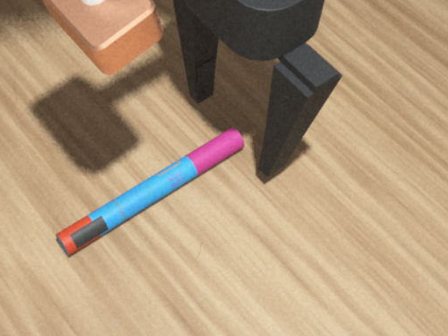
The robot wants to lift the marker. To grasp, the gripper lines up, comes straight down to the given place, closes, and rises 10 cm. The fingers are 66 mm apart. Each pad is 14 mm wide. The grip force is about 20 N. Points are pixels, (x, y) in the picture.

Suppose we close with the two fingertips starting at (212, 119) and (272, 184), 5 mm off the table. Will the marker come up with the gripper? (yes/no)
yes
